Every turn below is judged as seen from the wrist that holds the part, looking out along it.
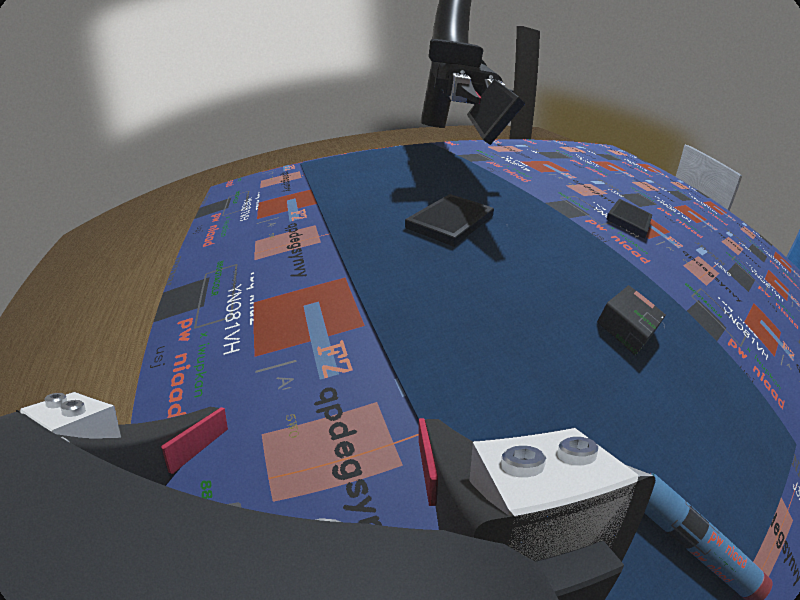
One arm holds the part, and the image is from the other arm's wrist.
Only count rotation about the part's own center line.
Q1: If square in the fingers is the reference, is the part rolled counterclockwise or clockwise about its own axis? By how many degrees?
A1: counterclockwise, 26°
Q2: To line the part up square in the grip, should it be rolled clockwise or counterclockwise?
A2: clockwise
